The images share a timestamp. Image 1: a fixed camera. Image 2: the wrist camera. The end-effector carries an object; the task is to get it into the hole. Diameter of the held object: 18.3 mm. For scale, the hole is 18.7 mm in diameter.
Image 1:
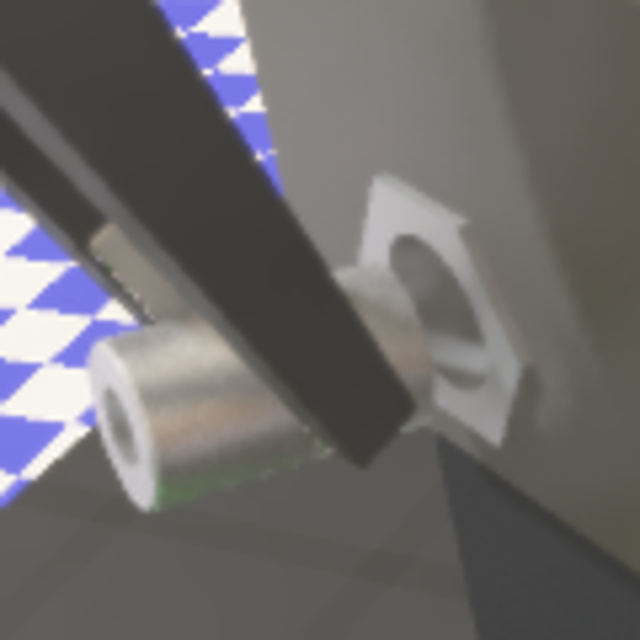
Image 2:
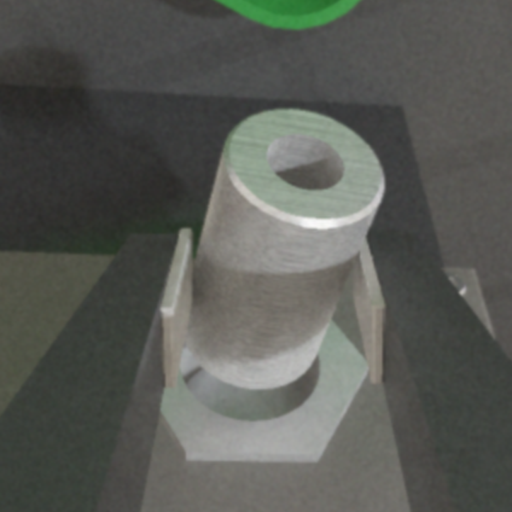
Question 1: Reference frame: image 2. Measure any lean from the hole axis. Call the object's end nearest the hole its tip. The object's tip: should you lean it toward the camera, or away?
toward

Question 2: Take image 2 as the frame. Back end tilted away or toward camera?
toward

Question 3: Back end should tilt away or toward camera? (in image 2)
away

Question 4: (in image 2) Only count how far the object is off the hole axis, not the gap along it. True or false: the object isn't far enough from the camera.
False

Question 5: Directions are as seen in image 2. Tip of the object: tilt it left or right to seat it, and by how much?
Right by 7°

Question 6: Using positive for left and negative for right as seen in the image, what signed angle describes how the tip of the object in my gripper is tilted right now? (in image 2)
7°
